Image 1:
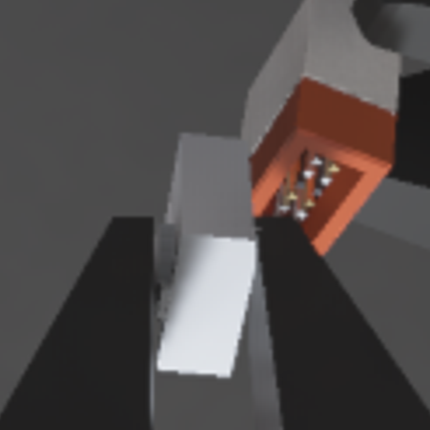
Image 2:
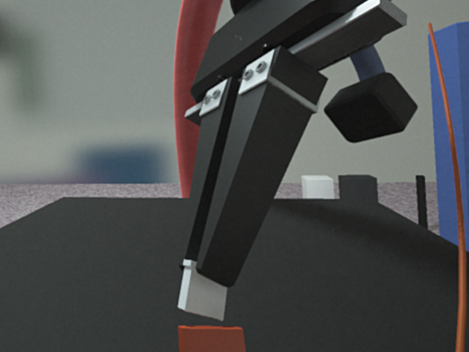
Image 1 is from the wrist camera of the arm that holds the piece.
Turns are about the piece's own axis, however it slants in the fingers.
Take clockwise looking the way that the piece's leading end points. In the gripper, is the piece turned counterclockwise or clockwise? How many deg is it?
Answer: Clockwise, 8 degrees

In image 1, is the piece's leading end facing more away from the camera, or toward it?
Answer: Away

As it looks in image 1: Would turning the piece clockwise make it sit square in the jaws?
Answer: No

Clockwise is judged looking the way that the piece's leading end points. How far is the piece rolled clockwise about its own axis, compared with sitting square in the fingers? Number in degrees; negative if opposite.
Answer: 8

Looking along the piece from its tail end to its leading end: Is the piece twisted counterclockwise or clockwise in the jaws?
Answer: Clockwise
